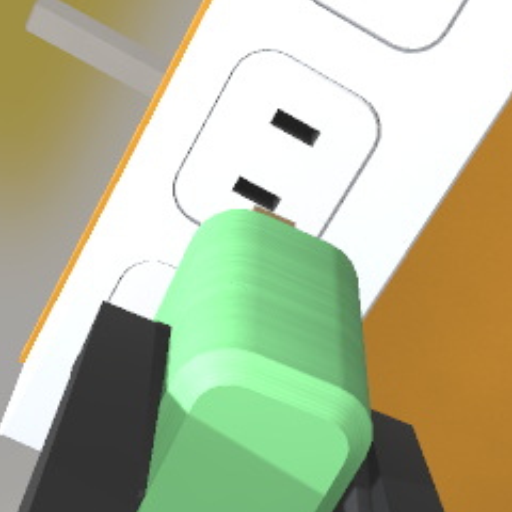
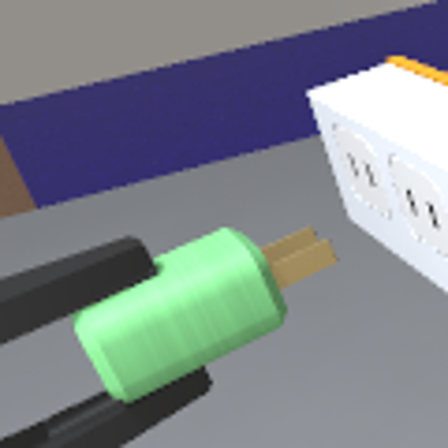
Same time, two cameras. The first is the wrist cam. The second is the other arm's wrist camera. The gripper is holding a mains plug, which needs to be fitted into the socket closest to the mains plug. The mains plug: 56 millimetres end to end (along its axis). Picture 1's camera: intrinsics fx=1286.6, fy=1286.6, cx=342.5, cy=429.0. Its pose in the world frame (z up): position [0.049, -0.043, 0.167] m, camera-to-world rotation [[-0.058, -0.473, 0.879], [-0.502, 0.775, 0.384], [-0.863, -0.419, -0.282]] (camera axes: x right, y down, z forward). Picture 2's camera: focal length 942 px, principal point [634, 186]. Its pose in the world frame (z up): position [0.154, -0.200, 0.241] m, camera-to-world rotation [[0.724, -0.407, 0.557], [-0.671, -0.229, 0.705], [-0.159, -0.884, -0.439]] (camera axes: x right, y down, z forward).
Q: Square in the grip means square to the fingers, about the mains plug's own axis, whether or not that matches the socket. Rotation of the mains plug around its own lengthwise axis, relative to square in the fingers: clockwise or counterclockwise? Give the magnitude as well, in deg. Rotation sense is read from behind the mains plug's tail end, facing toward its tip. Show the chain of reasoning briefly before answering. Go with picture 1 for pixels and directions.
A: Across its tip, its midline runs from [234, 245] to [274, 262]
Square in the fingers, that would run from [234, 245] to [274, 262]
So it's rolled about 0°
=> 0°

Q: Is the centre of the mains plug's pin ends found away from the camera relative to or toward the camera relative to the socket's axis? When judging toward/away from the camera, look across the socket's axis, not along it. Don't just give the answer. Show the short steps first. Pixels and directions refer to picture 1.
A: Picture 1: tip at [254, 253], socket at [275, 161]
Picture 2: tip at [324, 243], socket at [422, 208]
Let g be the gap along the axis, d the offset away from picture 1's camera, and s the offset to the right in picture 1
s ≈ -1.9 mm
In picture 1 it looks 13.2 mm out along the axis: 0.35 g + 0.94 d + 0.01 s = 13.2
In picture 2 it looks 25.3 mm out along the axis: 0.95 g + 0.3 d + 0.01 s = 25.3
Solving: g = 25.2 mm, d = 4.7 mm
=> away

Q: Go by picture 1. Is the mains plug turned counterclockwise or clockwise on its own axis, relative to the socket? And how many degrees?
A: 4° counterclockwise

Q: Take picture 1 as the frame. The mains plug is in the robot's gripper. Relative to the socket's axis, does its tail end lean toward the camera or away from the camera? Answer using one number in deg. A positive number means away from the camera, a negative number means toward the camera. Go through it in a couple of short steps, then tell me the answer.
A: If it were straight, the mains plug would be seen about 25° from end-on
It's seen about 26° from end-on
Its tail end leans 26 - 25 = 1° away from the camera, so its tip points toward the camera
=> 1
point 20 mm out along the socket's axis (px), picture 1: [271, 211]
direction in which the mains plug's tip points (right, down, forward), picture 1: [-0.03, -0.55, 0.83]
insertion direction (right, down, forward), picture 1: [-0.02, -0.54, 0.84]
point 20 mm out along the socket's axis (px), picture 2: [350, 240]
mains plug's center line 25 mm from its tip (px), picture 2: [226, 289]
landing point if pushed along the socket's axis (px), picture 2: [413, 203]
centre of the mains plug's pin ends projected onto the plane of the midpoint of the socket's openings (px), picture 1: [261, 187]

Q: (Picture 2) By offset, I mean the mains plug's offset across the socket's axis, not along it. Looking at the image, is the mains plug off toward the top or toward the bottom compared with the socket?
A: It's off toward the top of the image.

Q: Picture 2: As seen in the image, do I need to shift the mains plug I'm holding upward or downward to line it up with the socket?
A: downward
